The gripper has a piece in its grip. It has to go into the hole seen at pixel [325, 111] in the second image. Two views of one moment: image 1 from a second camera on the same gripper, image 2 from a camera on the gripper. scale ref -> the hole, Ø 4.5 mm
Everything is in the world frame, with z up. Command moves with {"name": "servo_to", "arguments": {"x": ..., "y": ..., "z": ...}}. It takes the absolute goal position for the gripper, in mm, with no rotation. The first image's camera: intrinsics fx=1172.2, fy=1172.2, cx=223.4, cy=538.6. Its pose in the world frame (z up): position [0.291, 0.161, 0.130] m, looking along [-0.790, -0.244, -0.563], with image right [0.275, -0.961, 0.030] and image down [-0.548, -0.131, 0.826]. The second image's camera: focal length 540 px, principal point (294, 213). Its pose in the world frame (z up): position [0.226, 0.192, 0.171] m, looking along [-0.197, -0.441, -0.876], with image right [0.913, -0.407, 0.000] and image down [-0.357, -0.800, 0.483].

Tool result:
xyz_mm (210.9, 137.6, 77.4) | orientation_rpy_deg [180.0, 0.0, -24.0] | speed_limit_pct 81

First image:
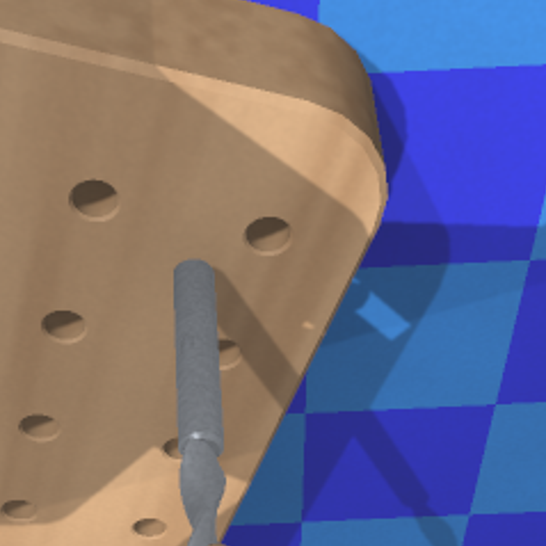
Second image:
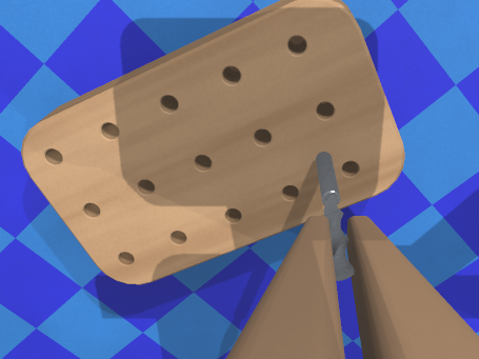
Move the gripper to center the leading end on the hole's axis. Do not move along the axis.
{"name": "servo_to", "arguments": {"x": 216.1, "y": 148.9, "z": 77.4}}
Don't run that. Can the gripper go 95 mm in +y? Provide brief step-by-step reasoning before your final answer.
Now at (210.9, 137.6, 77.4)
Move by (0.0, 95.0, 0.0)
x: 210.9 + 0.0 = 210.9
y: 137.6 + 95.0 = 232.6
z: 77.4 + 0.0 = 77.4
=> {"name": "servo_to", "arguments": {"x": 210.9, "y": 232.6, "z": 77.4}}
